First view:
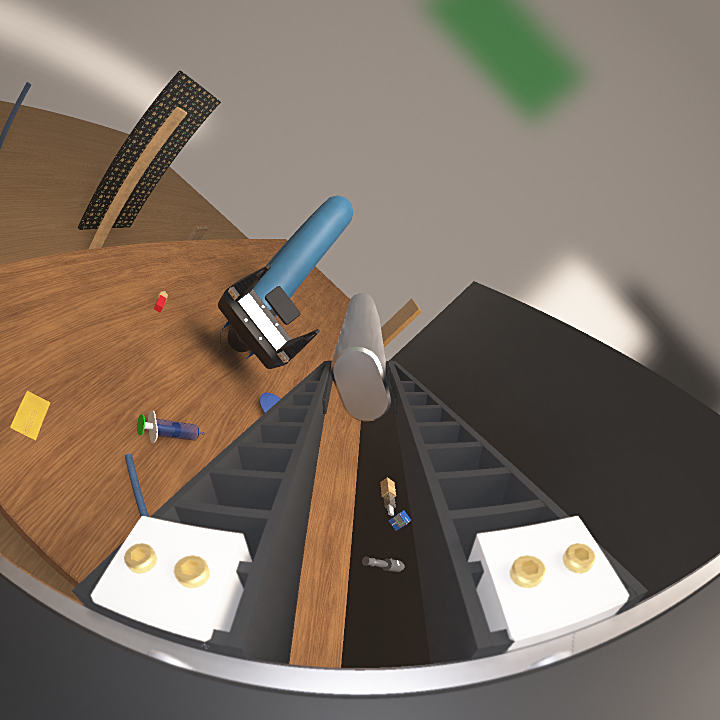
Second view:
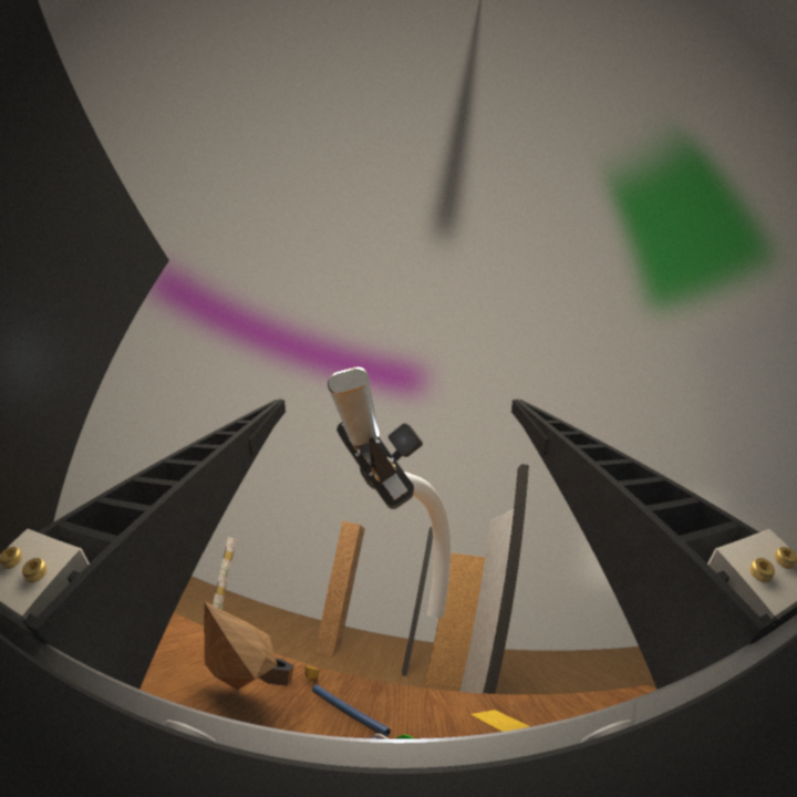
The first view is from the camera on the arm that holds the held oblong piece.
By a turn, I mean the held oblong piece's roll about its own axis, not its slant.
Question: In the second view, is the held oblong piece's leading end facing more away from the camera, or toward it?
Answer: toward

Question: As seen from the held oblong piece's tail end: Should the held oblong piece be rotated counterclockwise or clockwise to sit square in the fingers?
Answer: clockwise

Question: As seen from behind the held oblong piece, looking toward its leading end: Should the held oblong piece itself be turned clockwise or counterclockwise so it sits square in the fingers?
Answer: clockwise

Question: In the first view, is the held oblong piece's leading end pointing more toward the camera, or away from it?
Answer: away
